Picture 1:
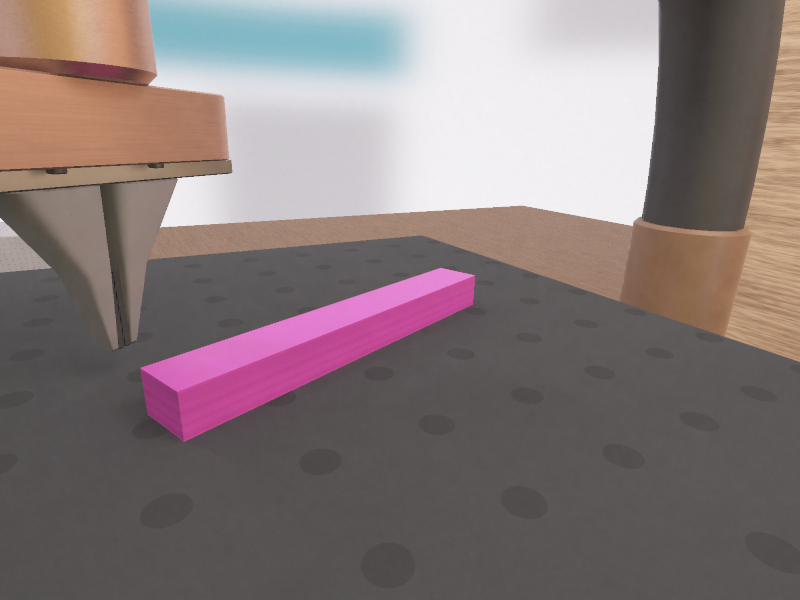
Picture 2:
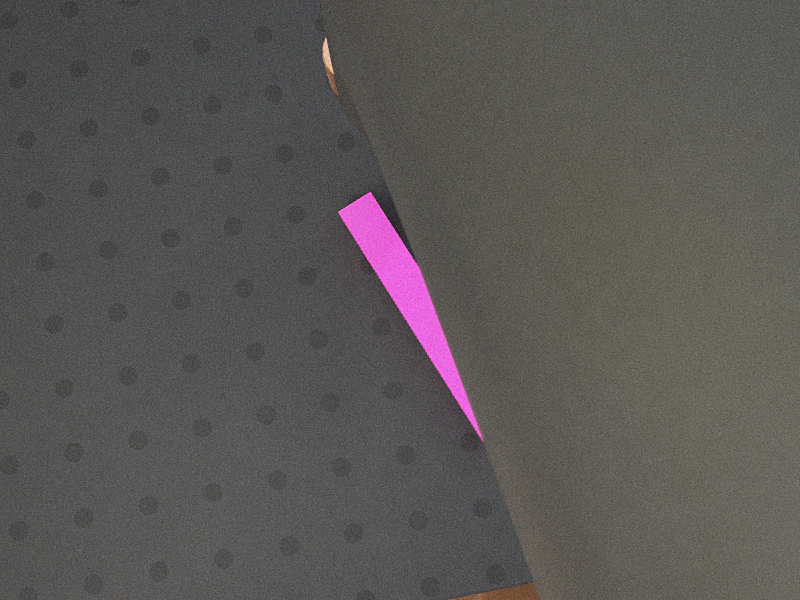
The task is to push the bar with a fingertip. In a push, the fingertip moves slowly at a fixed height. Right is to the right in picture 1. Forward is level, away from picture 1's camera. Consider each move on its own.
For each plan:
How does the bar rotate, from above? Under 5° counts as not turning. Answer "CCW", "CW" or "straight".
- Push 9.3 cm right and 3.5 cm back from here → CCW
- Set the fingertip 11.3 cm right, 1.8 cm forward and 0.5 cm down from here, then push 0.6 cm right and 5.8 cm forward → CCW
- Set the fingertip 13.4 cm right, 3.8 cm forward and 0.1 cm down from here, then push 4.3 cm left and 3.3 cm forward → CCW
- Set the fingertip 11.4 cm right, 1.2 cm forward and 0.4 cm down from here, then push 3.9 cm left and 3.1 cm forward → CCW
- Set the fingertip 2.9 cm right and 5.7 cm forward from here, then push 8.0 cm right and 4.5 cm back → CCW
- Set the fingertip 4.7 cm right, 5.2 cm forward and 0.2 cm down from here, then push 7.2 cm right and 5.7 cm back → CCW
